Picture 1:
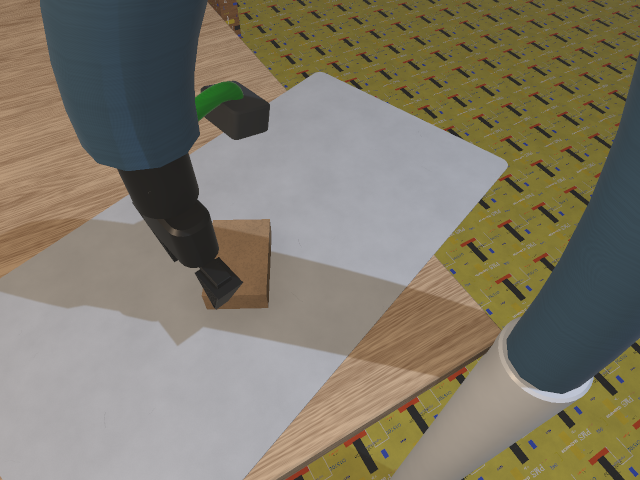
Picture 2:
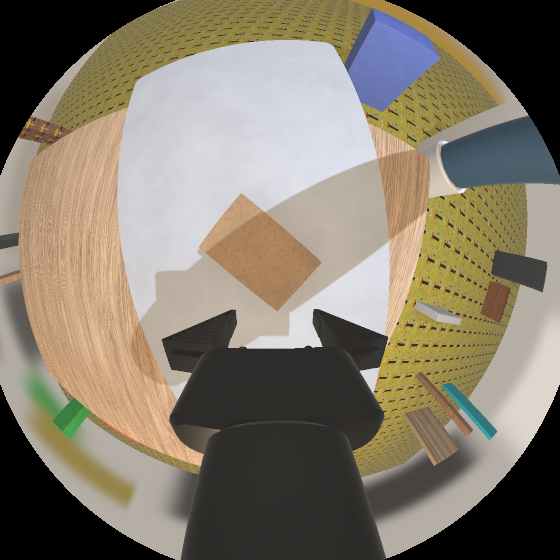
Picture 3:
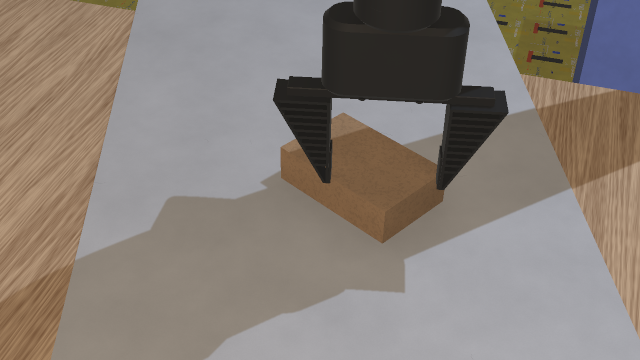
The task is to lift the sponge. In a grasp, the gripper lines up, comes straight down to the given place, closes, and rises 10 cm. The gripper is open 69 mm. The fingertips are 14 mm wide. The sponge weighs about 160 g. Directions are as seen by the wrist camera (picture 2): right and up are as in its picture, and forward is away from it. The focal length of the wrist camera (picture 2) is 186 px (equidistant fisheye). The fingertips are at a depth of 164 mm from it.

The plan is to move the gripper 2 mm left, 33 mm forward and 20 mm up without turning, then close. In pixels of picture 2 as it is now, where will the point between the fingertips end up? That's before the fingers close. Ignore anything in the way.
(274, 292)

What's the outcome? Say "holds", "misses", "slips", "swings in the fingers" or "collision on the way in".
slips
